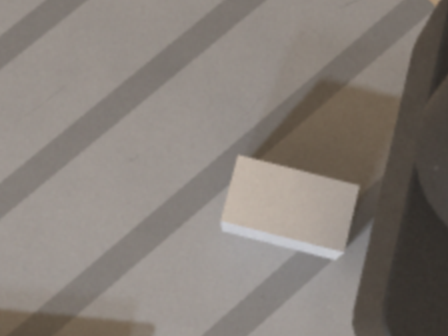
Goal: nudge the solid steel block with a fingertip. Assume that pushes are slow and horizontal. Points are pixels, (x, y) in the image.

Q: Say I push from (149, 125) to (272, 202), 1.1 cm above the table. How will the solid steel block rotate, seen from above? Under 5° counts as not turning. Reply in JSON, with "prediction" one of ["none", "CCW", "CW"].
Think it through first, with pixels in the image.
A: In the image, it goes mostly right.
The center of mass is at (288, 209).
The push's line passes through the center of mass.
Pushing right, through the center of mass, slides it with almost no turn.
Answer: {"prediction": "none"}
